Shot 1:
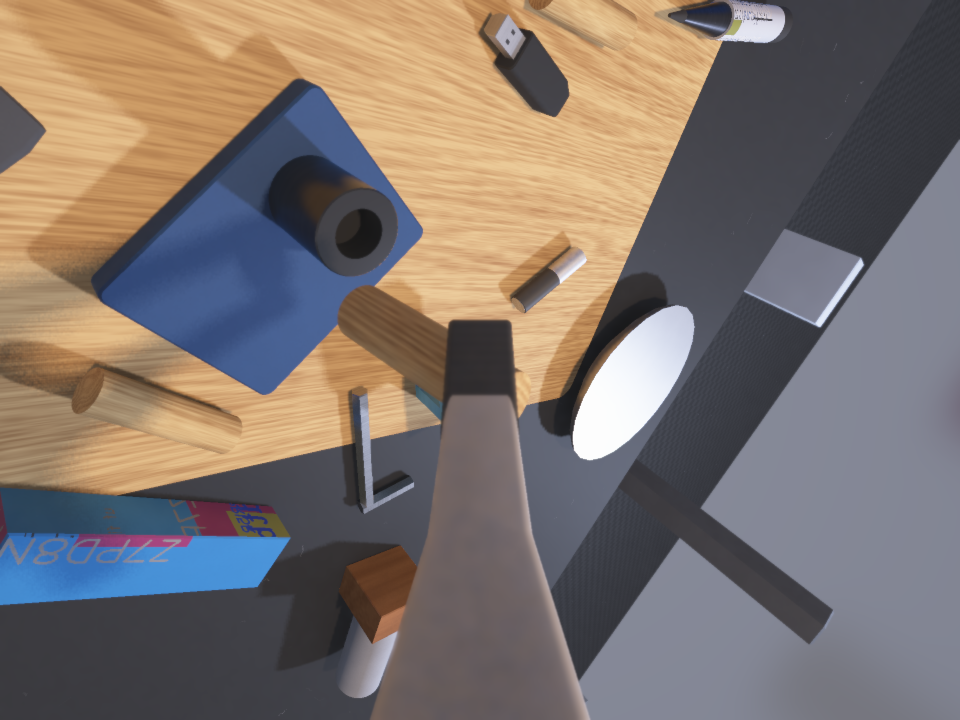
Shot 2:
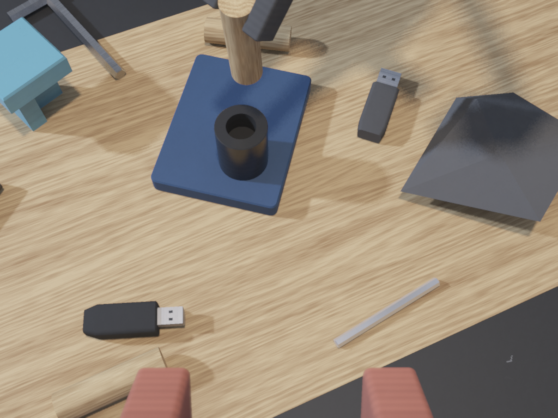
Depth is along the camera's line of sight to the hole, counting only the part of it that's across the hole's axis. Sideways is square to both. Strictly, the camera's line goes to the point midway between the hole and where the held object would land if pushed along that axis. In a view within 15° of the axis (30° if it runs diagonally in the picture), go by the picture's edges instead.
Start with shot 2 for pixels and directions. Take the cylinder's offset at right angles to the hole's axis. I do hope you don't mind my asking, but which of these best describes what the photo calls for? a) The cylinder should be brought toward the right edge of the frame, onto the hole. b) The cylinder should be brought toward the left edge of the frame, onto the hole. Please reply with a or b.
b
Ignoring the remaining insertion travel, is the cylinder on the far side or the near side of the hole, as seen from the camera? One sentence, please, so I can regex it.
It is on the far side.
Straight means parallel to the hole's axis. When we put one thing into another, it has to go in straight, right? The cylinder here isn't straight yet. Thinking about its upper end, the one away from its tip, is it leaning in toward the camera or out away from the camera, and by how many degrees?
In toward the camera, 6 degrees.
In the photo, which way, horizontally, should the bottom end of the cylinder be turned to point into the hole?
Left
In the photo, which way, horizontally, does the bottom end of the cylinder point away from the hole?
Right
